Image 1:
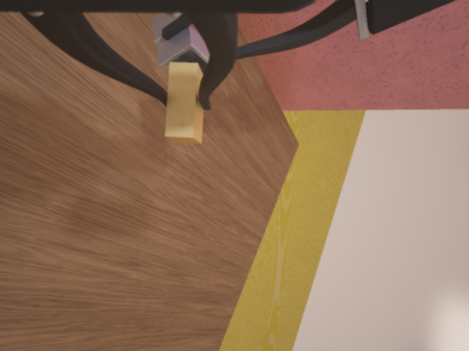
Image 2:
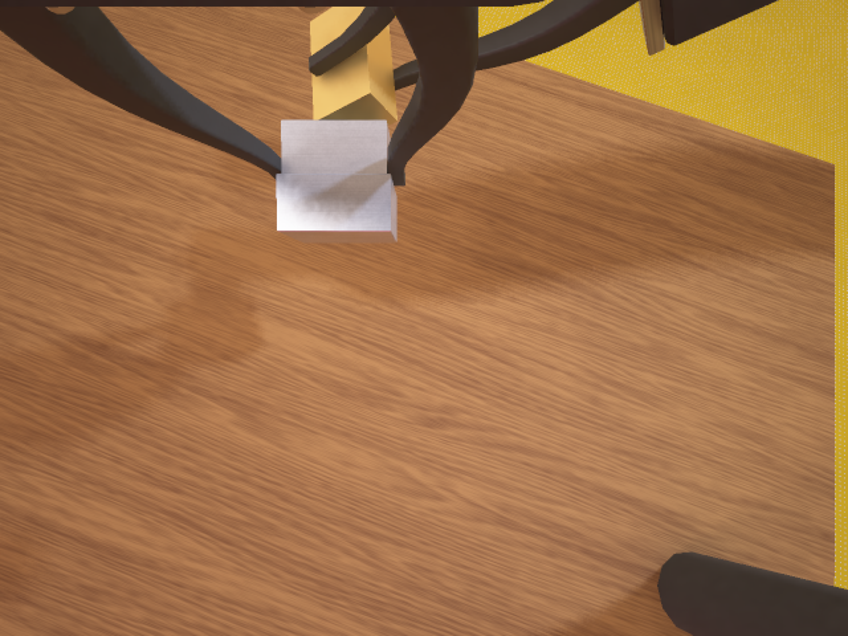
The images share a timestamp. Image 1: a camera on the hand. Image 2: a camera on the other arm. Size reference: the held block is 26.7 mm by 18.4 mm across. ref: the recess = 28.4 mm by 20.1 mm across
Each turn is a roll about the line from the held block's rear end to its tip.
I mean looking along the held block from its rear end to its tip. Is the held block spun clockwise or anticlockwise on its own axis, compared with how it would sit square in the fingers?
Anticlockwise
